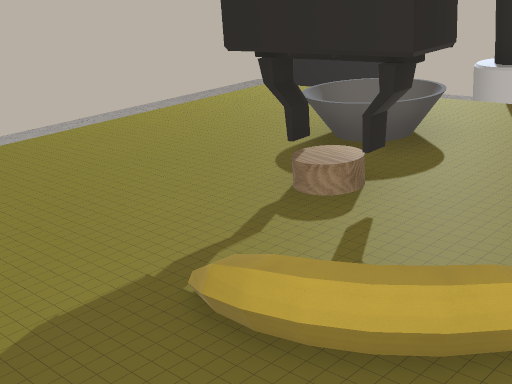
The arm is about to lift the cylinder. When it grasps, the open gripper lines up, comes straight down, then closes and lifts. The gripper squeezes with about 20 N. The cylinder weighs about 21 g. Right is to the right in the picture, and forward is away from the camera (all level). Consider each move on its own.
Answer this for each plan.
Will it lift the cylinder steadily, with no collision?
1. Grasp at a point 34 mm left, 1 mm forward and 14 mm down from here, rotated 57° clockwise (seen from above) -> No.
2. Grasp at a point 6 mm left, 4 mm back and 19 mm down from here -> Yes.
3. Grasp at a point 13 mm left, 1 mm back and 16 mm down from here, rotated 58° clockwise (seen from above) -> Yes.
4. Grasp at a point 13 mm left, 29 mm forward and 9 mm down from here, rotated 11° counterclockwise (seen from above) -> No.
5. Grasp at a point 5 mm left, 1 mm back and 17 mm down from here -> Yes.
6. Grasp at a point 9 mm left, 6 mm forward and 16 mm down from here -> No.
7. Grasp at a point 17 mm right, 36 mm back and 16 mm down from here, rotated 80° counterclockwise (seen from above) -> No.
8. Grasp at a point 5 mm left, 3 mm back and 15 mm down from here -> Yes.
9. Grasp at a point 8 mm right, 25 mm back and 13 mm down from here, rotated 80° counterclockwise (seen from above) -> No.
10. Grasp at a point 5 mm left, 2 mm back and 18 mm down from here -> Yes.
